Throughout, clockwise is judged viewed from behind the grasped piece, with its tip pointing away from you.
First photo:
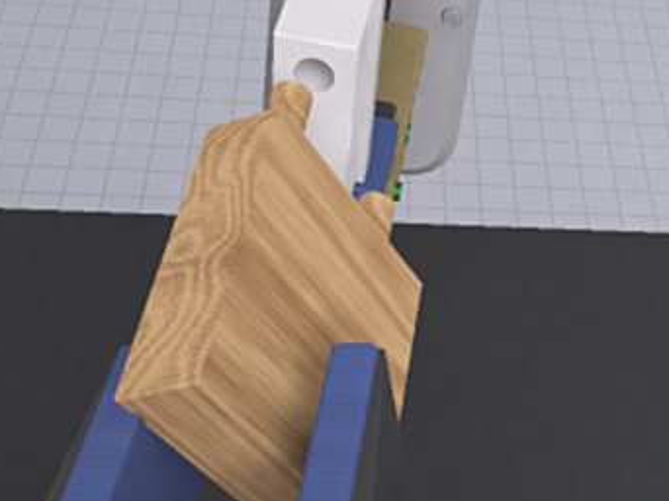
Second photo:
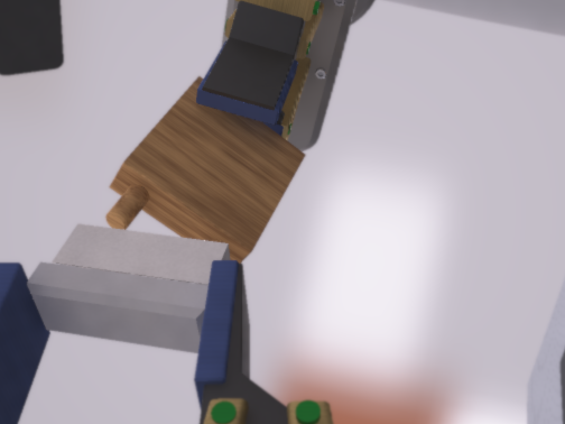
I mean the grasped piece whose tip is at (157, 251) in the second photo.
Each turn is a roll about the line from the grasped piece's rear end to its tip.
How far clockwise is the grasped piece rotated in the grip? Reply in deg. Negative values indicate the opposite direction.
-21

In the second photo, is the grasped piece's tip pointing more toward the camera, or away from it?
Toward

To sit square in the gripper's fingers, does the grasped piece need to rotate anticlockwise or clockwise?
Clockwise
